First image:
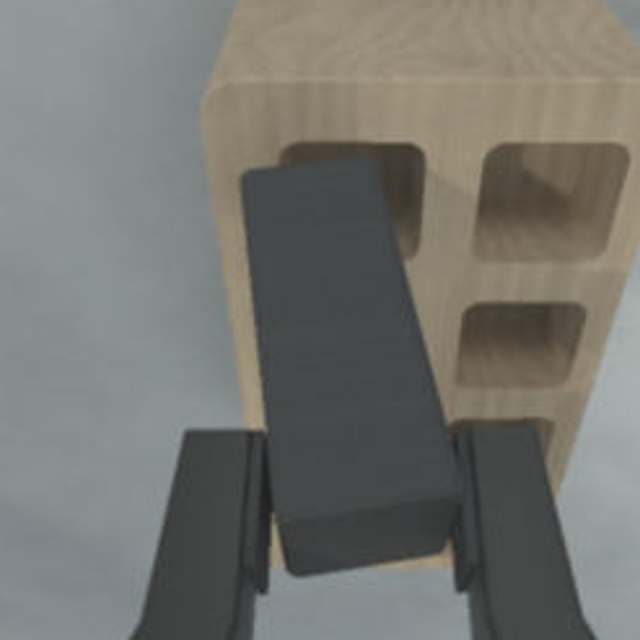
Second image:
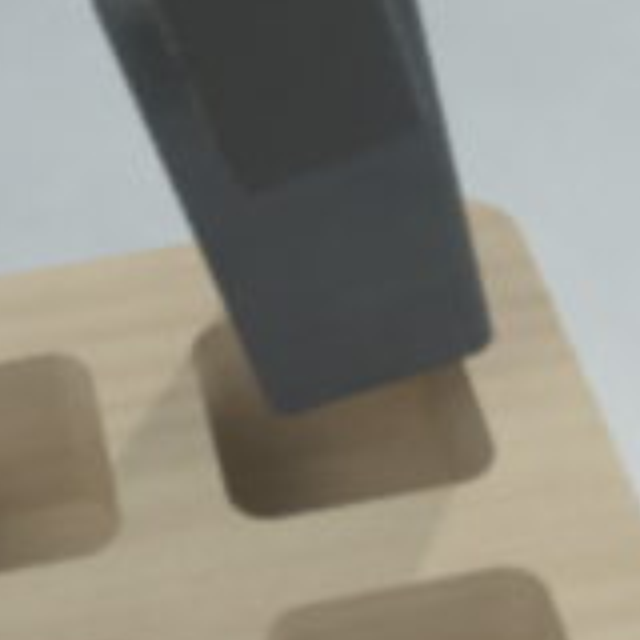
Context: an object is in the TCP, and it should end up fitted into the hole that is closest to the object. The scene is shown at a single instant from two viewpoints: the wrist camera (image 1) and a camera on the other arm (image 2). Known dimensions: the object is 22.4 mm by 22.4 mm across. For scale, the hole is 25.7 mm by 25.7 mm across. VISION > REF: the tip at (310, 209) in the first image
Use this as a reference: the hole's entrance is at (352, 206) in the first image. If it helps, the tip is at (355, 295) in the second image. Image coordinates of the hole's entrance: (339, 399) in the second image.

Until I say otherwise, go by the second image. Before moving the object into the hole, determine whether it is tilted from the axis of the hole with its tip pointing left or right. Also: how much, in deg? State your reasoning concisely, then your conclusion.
Tip at (355, 295)
10 mm back along its center line: (336, 237)
If it were straight, that would be at (354, 219)
The difference has a component of 18.2 px left
At about 10.86 px/mm, that's 18.2 / 10.86 = 1.7 mm
Its rear end leans asin(1.7 / 10) = 10° that way, so its tip points right
So: 10 degrees right

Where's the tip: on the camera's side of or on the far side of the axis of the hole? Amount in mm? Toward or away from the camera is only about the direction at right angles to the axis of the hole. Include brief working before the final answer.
The second image: tip at (355, 295), hole at (339, 399)
The first image: tip at (310, 209), hole at (352, 206)
Let g be the gap along the axis, d the offset away from the second image's camera, and s the offset to the right in the second image
s ≈ 1.8 mm
In the second image it looks 10.0 mm out along the axis: 0.66 g + 0.75 d - 0.01 s = 10.0
In the first image it looks -7.2 mm across the axis (right is positive): -0.97 d + 0.22 s = -7.2
Solving: g = 6.3 mm, d = 7.8 mm
So: 7.8 mm to the far side

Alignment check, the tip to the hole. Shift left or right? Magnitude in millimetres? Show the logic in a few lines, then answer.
Tip at (355, 295), hole at (339, 399)
Gap along the axis ≈ 6.3 mm
Pushed straight in, it lands at (356, 339)
Its miss has a component of 18.3 px right
Scale that way ≈ 10.31 px/mm
Offset = 18.3 / 10.31 = 1.8 mm
So: 1.8 mm left

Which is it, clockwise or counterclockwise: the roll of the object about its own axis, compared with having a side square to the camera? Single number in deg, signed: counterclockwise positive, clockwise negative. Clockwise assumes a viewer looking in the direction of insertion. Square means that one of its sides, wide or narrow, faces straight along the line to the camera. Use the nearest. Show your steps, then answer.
Across its tip, its midline runs from (254, 329) to (457, 261)
Square to the camera, that would run from (254, 328) to (458, 261)
So it's rolled about 0°
So: 0

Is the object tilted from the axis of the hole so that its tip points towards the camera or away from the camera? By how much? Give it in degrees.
12 degrees away
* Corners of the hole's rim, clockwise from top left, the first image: (276, 141), (428, 141), (418, 263), (285, 263)
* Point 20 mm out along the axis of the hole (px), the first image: (352, 274)
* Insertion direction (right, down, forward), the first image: [-0.01, -0.66, 0.75]
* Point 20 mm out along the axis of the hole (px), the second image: (335, 249)
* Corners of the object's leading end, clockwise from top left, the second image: (229, 245), (427, 179), (490, 347), (280, 417)
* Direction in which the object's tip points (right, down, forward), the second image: [0.20, 0.51, 0.84]
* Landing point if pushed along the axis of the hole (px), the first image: (312, 189)
